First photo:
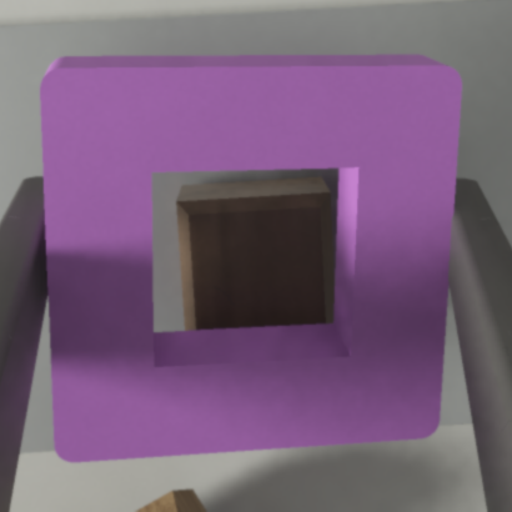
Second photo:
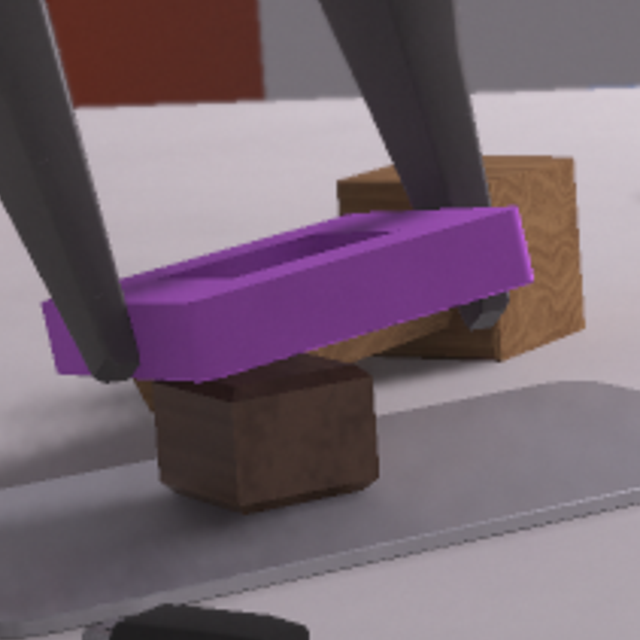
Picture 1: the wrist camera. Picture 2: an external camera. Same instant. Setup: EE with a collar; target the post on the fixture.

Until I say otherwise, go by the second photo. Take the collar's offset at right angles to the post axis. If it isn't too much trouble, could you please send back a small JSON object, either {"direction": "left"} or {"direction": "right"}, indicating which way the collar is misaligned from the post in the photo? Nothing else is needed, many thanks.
{"direction": "right"}
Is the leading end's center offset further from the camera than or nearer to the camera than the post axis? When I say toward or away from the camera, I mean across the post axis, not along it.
Nearer
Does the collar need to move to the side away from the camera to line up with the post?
Yes
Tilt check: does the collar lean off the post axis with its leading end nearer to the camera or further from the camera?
Nearer
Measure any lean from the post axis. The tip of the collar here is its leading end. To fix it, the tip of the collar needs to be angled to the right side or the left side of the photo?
It needs to be angled to the left side.
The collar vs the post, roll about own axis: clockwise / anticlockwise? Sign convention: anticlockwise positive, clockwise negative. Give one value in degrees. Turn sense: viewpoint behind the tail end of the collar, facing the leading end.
-4
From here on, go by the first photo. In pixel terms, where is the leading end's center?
(245, 240)
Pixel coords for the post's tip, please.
(258, 275)
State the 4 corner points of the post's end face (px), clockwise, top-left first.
(188, 214), (320, 206), (326, 334), (196, 342)
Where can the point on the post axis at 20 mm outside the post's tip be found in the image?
(261, 312)
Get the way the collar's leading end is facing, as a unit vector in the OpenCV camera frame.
[-0.15, -0.22, 0.96]
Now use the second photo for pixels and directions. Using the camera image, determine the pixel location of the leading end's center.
(291, 328)
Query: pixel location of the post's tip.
(260, 366)
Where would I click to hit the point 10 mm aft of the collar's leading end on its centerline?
(277, 266)
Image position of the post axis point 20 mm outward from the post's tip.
(251, 241)
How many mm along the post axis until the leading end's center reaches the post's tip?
6.6 mm
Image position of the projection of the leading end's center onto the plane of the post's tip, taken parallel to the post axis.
(294, 370)
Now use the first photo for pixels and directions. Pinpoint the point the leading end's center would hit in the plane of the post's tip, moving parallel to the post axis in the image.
(244, 231)
